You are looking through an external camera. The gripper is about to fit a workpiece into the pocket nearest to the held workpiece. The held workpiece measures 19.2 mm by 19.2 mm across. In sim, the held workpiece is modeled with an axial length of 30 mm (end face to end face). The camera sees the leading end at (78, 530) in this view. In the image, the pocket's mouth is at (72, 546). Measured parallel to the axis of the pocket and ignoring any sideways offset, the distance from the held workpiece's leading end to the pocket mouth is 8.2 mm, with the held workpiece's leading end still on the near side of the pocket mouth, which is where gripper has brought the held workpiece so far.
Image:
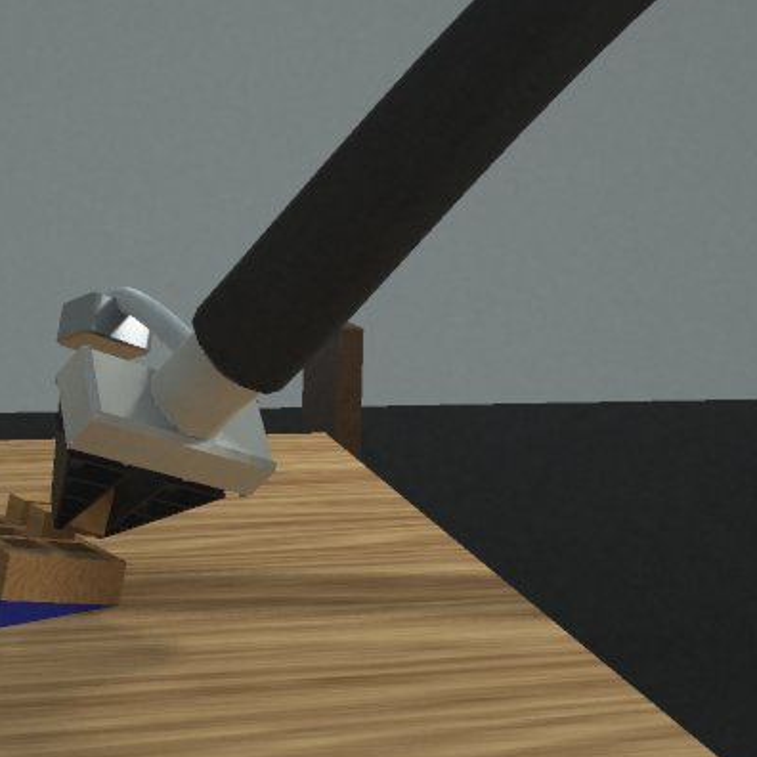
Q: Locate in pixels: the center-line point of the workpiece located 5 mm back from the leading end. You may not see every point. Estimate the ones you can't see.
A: (80, 521)
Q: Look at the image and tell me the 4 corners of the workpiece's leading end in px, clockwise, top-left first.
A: (52, 525), (71, 525), (103, 536), (84, 535)
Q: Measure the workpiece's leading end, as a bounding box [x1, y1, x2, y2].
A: [52, 525, 103, 536]
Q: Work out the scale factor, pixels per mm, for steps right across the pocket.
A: 2.0
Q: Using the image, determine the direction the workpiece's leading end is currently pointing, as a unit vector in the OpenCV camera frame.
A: [-0.21, 0.93, -0.29]
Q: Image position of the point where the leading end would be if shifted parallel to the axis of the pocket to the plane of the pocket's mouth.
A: (74, 547)
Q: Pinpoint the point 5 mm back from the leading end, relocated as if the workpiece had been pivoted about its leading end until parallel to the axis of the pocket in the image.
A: (79, 521)
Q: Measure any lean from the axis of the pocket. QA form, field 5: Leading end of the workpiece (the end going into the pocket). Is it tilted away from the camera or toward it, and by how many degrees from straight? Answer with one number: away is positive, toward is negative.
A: -17°
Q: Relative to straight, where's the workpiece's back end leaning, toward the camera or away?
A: It's leaning away from the camera.
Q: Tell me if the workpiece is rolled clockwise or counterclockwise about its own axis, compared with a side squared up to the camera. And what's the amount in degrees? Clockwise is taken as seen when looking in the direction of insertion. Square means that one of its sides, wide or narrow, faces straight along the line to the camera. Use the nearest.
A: 29° counterclockwise
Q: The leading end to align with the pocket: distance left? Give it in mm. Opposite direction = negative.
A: 1.3
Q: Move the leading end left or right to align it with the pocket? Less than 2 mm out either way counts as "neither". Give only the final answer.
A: neither
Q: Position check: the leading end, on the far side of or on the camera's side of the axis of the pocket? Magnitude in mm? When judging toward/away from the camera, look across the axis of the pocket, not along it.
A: Can't tell exactly from this view: probably between 8.0 mm to the camera's side and 14.0 mm to the far side. A closer look or another angle would help.
